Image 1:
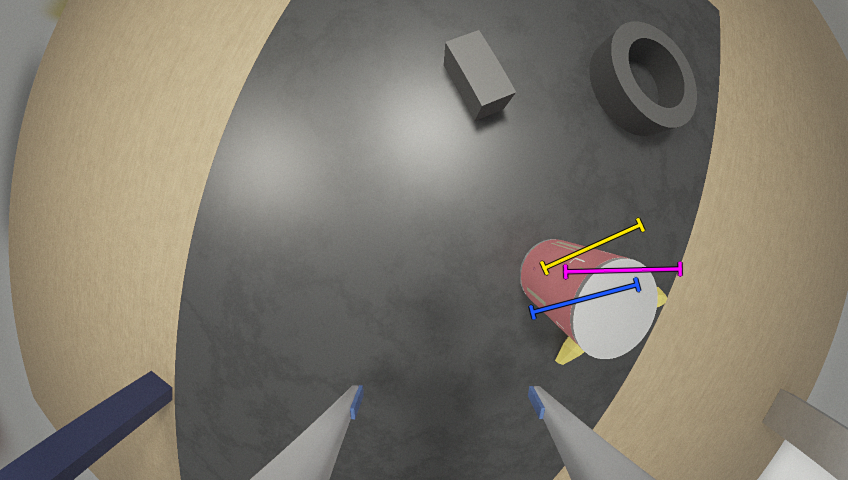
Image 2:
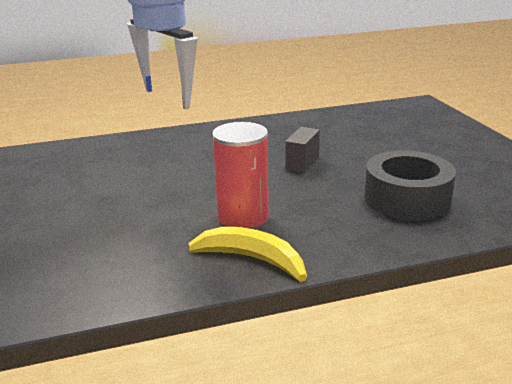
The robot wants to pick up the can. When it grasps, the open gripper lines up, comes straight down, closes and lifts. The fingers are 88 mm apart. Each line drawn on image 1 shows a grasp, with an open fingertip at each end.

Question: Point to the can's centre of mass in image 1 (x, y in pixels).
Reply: [578, 288]

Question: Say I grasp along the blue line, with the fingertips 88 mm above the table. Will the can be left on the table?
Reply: No
